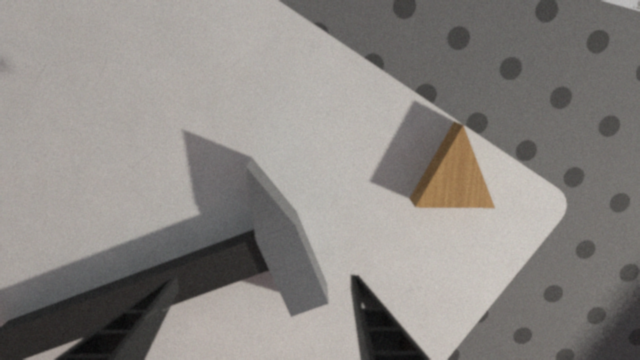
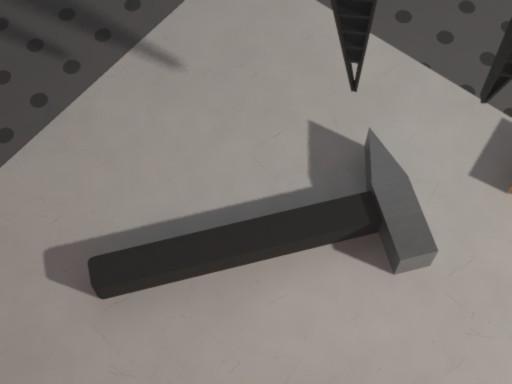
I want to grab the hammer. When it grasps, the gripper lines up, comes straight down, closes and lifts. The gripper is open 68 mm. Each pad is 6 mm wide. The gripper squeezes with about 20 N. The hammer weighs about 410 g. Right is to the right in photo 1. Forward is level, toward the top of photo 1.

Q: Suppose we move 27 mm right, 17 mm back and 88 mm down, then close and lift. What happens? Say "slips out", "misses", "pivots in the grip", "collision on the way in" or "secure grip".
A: collision on the way in
